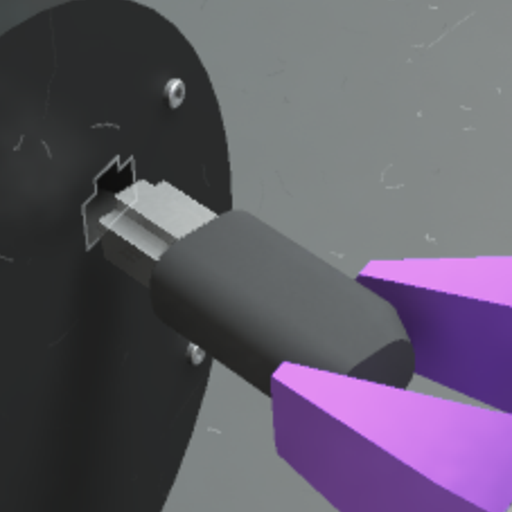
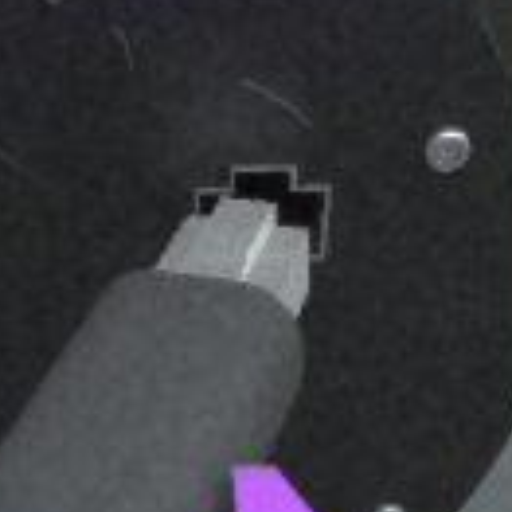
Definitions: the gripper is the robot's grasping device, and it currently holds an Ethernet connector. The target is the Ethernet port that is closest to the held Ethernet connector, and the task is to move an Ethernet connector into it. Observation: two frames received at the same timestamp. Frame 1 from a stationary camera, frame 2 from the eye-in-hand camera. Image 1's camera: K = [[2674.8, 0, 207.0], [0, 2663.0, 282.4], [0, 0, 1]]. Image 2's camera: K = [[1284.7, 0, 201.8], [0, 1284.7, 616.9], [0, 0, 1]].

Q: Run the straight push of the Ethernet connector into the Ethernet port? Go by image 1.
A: No. Swing the Ethernet connector's tail end 12 degrees toward the top of the picture and 16 degrees away from the viewer, pivoting on its leading end. Twist it 3 degrees clockwise, as seen from its tail end. Move the Ethernet connector 1.0 mm toward the top of the picture and 0.9 mm away from the viewer. Then push it straight in.
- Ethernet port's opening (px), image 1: (109,202)
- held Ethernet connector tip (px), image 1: (133,218)
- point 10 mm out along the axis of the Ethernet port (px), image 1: (171,222)
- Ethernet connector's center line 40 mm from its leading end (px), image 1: (326,348)
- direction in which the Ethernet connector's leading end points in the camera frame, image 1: [-0.63, -0.43, 0.65]
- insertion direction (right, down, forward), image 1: [-0.85, -0.28, 0.44]
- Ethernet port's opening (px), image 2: (261,224)
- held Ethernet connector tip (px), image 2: (249,253)
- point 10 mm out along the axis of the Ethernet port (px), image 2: (268,284)
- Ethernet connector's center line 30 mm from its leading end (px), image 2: (144,442)
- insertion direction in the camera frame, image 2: [-0.04, -0.75, 0.66]
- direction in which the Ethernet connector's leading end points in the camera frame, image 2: [0.30, -0.69, 0.66]
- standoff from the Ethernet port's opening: 4.7 mm
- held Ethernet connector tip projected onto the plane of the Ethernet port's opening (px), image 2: (246,225)
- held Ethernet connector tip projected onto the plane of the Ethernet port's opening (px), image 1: (104,209)
